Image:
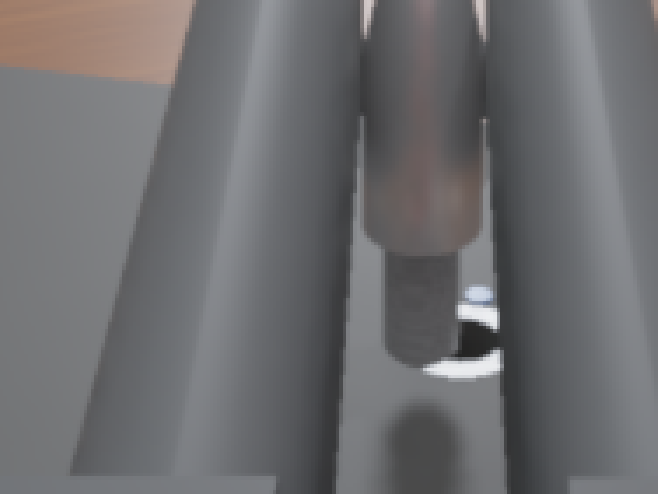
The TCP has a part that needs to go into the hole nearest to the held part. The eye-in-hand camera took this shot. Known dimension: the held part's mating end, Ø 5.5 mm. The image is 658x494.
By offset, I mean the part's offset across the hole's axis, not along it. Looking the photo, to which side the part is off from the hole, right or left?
Left
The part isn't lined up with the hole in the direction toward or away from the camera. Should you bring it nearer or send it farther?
Farther
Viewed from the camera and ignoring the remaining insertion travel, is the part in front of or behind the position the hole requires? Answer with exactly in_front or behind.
in_front
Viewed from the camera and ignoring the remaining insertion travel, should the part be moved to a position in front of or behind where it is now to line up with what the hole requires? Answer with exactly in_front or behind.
behind
